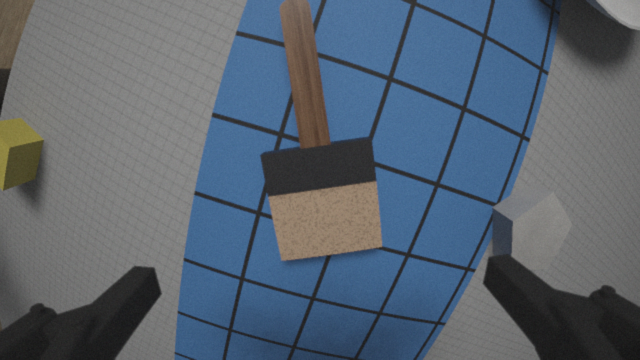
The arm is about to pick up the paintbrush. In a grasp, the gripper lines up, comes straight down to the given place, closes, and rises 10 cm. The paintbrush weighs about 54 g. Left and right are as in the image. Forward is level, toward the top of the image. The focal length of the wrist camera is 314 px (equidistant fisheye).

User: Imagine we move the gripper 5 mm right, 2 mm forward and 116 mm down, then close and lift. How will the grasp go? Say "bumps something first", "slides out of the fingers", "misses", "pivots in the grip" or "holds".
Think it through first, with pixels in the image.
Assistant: Open fingertips: (247, 181) and (404, 176)
Their height above the table: 4 mm
Way in: clear.
The fingers overlap it by 9 mm from their tips.
Width at the pads: 67 mm
Once gripped, the pads press on it about 5° from head-on.
Weight: about 54 g
Center of mass: (318, 161), 15 mm horizontally from the middle of where it's gripped
The pads can hold that.
Answer: holds
